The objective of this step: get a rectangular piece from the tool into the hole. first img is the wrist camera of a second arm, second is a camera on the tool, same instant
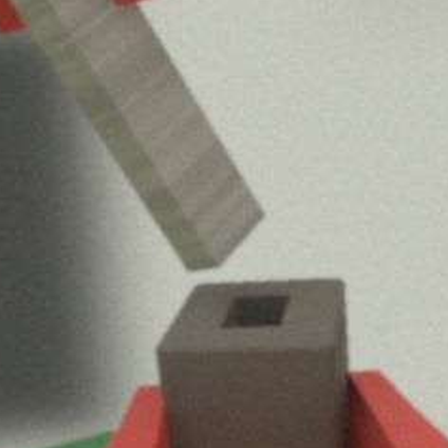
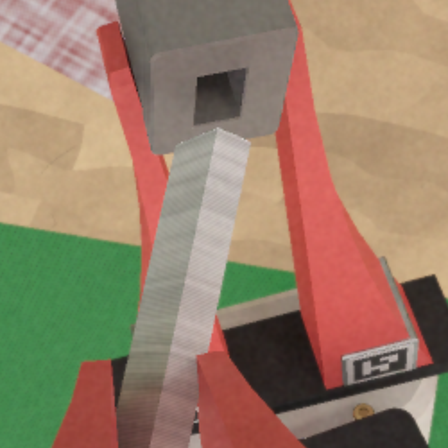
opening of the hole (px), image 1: (256, 309)
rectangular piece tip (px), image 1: (227, 244)
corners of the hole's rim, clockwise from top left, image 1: (235, 295), (289, 293), (279, 325), (219, 327)
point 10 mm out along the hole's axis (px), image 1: (248, 222)
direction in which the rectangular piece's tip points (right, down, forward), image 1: [0.53, 0.77, 0.35]
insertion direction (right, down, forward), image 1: [0.11, 0.94, 0.31]
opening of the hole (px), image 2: (219, 98)
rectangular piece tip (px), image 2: (212, 142)
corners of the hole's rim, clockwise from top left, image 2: (197, 78), (247, 68), (240, 118), (194, 126)
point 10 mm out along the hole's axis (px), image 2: (238, 161)
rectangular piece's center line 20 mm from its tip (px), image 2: (180, 291)
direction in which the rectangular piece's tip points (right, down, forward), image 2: [0.23, -0.95, 0.21]
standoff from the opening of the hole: 7 mm
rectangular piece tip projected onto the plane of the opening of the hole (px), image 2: (199, 97)
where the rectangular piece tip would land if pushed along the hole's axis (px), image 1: (233, 307)

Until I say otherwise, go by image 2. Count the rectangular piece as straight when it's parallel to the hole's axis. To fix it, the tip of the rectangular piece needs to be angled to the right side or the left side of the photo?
It needs to be angled to the left side.

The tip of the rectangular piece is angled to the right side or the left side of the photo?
It is angled to the right side.

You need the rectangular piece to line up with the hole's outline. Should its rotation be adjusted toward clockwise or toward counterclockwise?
It should be adjusted toward counterclockwise.

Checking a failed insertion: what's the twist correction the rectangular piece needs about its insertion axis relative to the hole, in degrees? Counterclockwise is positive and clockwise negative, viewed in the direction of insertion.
32°

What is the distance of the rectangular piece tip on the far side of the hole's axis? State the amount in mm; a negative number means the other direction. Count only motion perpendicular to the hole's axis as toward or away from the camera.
-2

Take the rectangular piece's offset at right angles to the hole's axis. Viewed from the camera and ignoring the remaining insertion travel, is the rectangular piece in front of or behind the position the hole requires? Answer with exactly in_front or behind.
in_front

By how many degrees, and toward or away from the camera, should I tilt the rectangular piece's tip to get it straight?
7 degrees, away from the camera.

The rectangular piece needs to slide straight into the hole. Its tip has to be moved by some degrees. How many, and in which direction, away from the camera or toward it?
7 degrees, away from the camera.

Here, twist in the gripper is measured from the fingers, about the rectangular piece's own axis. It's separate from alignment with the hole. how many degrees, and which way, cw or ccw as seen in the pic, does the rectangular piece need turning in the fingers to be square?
31° ccw
